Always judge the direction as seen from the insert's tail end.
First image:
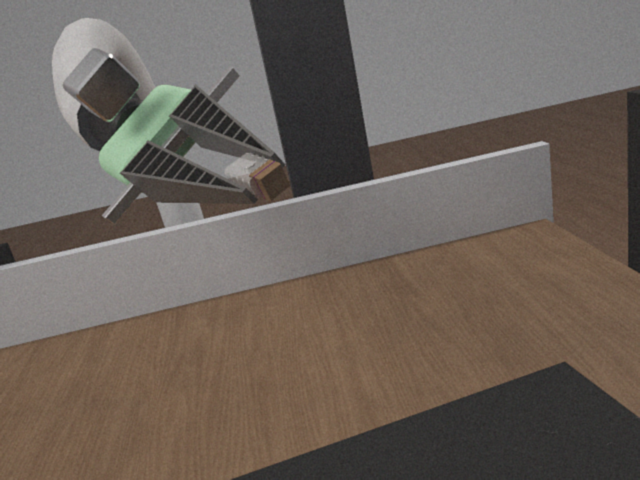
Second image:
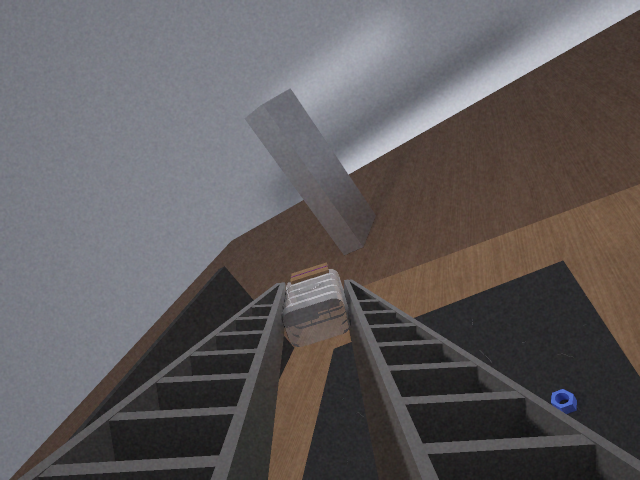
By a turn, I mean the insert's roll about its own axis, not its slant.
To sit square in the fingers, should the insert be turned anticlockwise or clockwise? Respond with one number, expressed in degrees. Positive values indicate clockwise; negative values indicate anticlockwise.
+16
